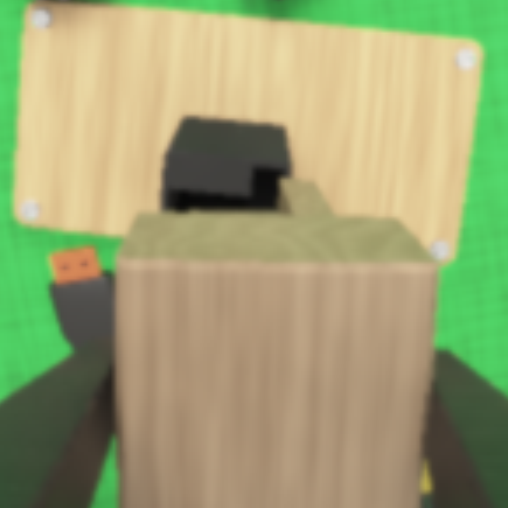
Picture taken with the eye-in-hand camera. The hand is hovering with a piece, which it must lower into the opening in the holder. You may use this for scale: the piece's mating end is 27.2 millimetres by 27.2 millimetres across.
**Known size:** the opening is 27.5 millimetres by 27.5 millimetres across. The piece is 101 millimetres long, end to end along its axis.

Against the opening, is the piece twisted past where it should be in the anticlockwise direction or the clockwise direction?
anticlockwise
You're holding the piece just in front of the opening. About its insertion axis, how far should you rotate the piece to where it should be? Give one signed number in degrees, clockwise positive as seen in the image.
+4°
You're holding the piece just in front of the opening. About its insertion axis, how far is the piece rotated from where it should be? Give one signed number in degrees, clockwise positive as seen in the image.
-4°
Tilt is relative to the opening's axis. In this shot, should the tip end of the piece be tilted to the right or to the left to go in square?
It should be tilted to the right.
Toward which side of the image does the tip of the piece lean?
Left
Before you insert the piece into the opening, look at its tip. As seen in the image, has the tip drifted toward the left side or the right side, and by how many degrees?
The left side, 2 degrees
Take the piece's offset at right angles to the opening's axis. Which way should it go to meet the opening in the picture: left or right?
Left
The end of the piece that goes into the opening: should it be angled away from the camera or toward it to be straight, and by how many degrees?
Toward the camera, 5°
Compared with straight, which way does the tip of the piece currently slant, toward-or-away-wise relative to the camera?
Away from the camera
